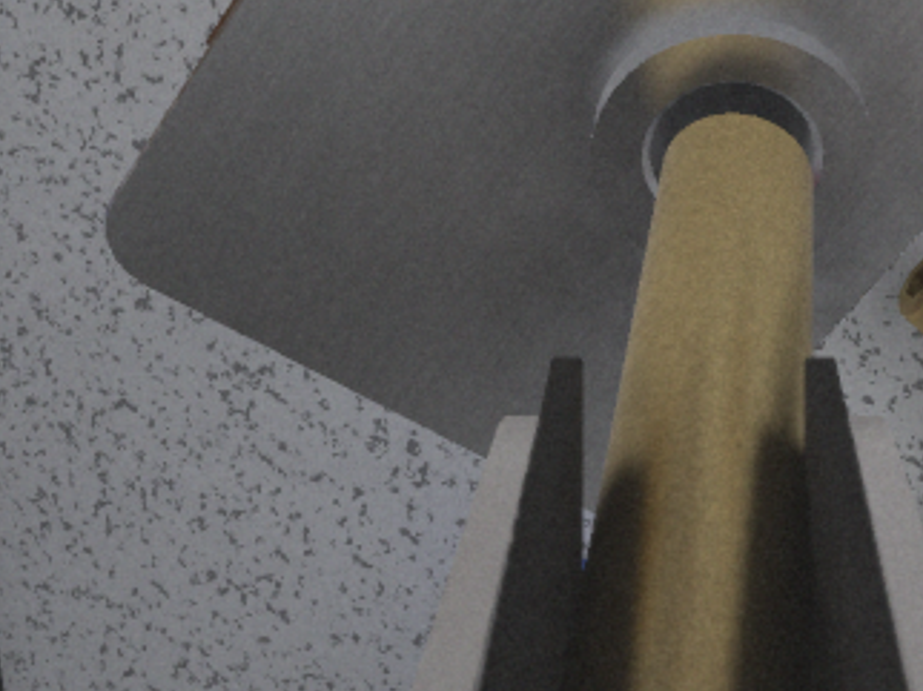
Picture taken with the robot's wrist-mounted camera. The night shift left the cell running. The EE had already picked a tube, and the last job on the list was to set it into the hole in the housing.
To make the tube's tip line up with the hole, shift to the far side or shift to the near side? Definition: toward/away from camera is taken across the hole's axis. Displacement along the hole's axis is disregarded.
Far side
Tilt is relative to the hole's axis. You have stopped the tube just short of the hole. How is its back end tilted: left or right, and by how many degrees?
Left, 6°
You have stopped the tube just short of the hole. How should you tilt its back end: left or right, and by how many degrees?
Right, 6°
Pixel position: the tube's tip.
(736, 178)
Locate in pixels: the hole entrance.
(732, 158)
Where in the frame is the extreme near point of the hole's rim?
(728, 86)
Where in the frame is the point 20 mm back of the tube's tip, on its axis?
(722, 326)
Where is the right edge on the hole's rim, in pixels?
(815, 154)
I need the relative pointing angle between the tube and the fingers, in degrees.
18
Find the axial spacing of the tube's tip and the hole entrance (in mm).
6
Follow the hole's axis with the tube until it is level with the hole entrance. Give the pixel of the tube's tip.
(734, 141)
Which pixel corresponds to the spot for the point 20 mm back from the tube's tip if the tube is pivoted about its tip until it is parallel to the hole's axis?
(744, 326)
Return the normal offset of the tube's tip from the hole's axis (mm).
2
